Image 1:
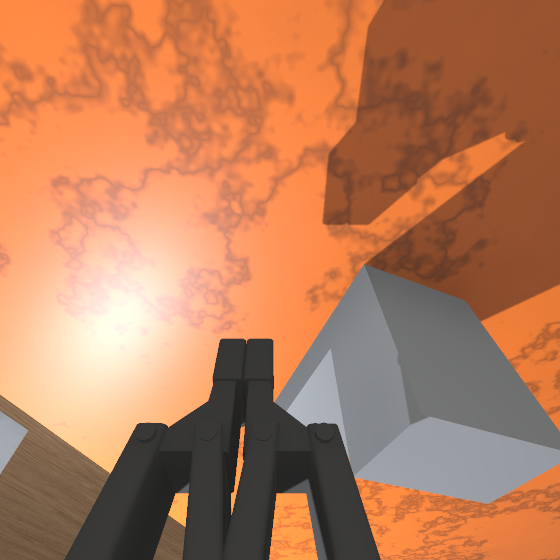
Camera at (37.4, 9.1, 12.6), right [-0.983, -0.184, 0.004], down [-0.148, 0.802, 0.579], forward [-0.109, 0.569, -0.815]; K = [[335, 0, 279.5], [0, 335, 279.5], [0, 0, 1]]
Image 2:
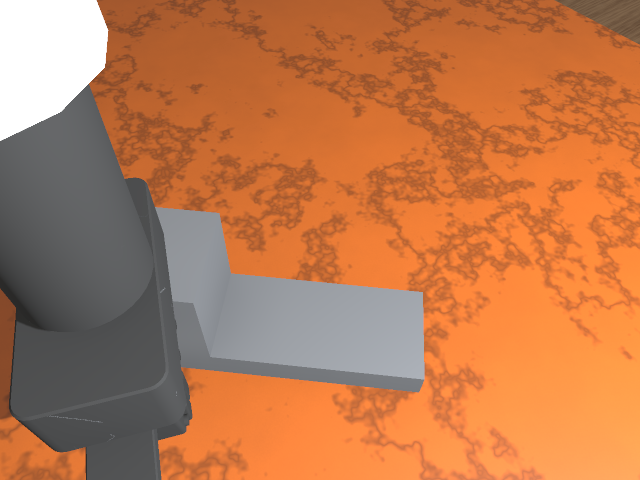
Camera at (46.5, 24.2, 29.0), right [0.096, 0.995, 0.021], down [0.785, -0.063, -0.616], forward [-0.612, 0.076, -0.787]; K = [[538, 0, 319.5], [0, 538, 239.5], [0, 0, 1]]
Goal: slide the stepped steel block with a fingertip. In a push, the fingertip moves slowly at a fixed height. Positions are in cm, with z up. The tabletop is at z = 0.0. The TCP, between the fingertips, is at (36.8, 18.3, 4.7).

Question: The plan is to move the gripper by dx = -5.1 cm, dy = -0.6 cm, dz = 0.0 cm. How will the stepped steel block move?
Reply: It slides, and turns clockwise by about 20° (seen from above).

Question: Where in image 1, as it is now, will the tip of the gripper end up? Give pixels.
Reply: (393, 369)

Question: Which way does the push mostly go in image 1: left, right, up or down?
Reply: right

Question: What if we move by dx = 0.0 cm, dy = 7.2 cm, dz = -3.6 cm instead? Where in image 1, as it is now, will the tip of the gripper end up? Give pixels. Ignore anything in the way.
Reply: (236, 398)
